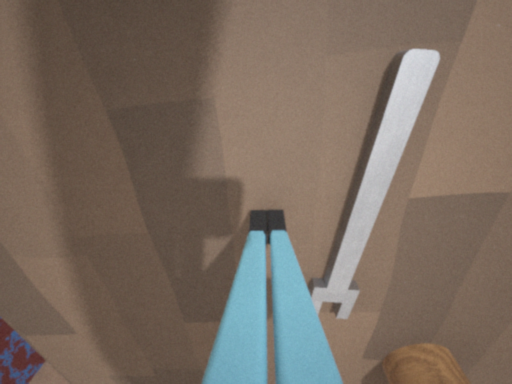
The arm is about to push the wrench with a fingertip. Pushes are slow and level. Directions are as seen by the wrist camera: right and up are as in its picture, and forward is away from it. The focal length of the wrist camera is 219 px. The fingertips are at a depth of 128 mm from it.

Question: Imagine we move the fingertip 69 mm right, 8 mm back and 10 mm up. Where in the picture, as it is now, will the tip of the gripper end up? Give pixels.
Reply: (392, 198)

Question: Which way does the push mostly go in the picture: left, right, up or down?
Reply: right

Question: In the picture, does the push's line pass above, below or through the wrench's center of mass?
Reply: Above it

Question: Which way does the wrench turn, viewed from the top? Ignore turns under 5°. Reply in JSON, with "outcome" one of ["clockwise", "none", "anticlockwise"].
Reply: {"outcome": "clockwise"}

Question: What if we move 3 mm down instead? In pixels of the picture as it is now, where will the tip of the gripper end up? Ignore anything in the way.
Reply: (267, 219)

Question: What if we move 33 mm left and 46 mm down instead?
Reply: (210, 293)

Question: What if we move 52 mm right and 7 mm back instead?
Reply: (361, 215)
